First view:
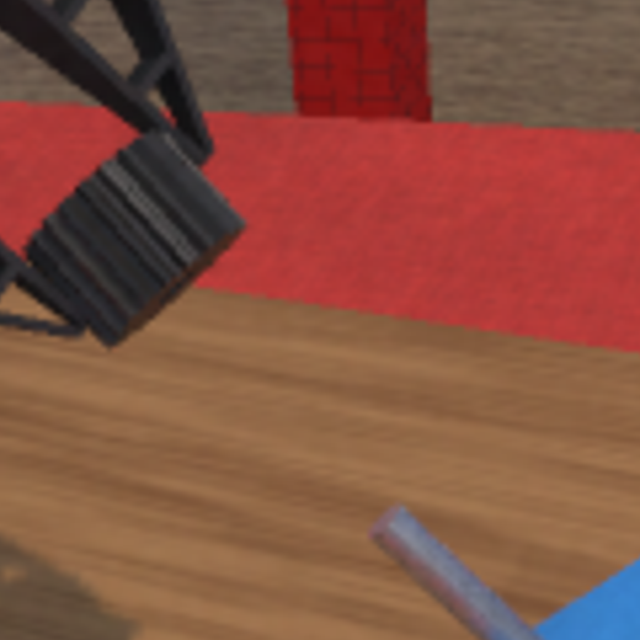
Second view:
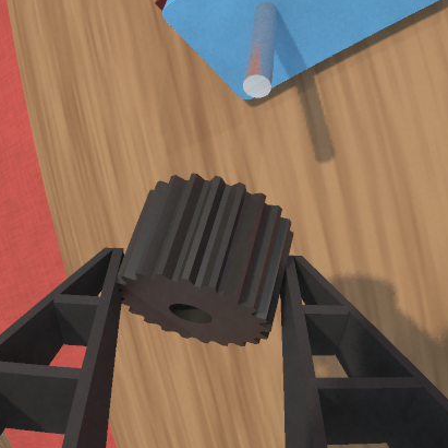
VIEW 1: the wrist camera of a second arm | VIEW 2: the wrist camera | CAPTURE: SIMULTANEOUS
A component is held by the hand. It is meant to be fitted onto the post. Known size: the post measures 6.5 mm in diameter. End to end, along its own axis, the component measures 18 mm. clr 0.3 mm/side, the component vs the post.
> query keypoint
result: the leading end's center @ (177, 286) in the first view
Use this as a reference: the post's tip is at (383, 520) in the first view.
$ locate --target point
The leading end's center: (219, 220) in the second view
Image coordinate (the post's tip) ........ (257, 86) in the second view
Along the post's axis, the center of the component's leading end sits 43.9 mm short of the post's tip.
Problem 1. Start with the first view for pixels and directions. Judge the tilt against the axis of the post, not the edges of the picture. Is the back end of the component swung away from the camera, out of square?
Yes
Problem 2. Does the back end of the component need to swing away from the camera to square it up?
No
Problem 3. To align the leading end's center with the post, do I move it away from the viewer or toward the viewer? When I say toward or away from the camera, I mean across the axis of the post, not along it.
away
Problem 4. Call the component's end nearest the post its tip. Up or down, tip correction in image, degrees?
Up 5°
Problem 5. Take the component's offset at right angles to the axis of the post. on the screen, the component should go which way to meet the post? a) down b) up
a
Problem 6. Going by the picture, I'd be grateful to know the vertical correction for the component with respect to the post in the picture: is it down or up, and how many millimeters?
Down, 4.0 mm
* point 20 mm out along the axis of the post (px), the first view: (281, 424)
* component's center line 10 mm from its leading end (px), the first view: (128, 232)
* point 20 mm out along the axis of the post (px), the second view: (249, 144)
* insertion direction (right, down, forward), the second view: [0.13, -0.77, 0.62]
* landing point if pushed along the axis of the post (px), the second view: (243, 72)
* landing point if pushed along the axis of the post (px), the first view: (407, 503)
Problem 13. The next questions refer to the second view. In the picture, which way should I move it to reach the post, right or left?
right
